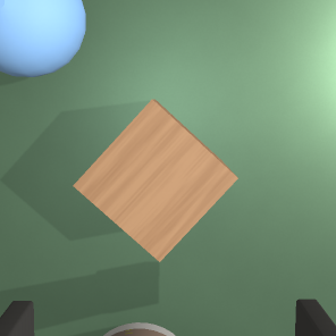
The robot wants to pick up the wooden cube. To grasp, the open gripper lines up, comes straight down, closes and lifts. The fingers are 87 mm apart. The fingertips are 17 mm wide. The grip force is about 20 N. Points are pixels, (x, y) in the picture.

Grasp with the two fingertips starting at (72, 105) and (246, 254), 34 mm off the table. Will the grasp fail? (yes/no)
no
